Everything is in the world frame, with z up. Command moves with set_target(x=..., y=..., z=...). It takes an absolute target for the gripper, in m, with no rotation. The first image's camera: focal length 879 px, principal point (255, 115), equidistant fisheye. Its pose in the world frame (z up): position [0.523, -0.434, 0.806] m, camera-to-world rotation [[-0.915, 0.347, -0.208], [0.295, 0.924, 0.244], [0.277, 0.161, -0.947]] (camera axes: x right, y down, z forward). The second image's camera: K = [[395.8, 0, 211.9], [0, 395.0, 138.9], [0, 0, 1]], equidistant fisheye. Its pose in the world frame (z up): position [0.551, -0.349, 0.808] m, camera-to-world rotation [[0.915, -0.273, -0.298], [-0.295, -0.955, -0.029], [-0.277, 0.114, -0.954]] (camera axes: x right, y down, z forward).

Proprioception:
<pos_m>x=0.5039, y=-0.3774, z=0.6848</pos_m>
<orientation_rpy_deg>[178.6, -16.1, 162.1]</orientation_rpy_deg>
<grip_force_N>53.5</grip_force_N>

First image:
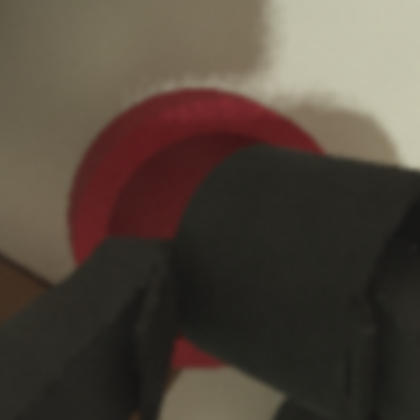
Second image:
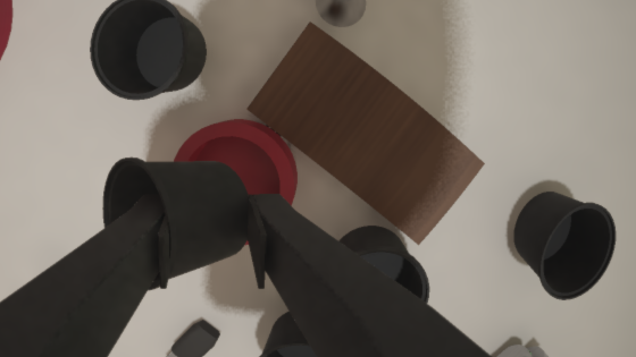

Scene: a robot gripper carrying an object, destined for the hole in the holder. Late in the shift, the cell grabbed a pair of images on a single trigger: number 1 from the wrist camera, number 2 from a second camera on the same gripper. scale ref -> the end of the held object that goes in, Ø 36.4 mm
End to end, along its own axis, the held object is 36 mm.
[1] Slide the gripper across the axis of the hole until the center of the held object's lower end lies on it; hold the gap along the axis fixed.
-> set_target(x=0.5056, y=-0.3734, z=0.6848)
